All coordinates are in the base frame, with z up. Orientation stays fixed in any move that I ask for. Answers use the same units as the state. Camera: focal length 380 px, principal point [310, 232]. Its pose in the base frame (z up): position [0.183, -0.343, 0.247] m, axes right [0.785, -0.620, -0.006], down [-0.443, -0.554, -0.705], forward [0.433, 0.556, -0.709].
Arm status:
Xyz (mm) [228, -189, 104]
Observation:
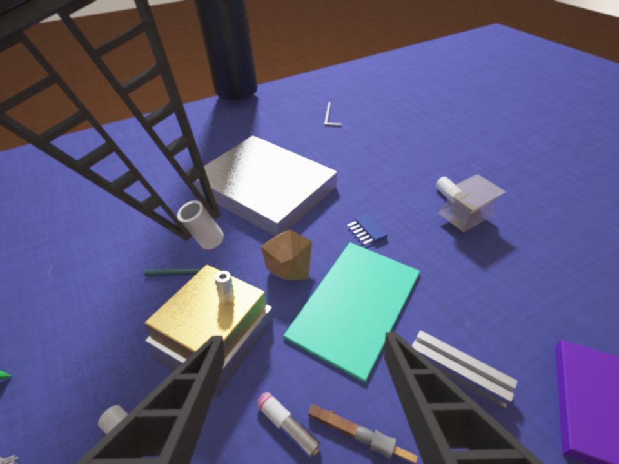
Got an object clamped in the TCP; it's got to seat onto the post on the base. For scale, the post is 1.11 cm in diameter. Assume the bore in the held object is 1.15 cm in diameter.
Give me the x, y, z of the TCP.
[228, -189, 104]
